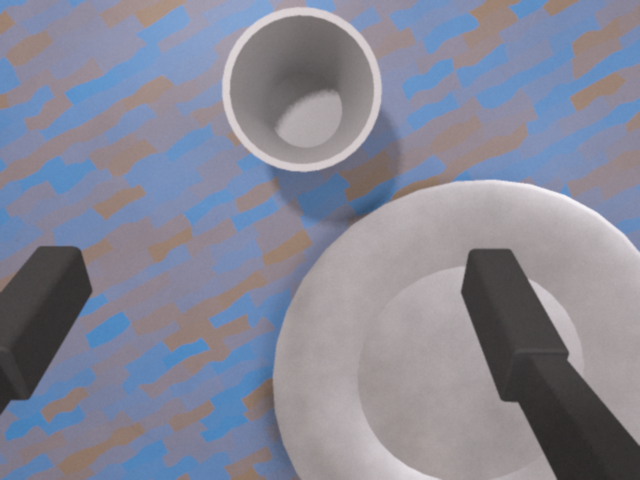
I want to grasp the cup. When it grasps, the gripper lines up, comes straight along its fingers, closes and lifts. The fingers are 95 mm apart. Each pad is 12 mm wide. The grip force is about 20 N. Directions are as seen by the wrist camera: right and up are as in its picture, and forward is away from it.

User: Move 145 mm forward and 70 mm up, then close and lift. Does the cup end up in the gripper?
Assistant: Yes.
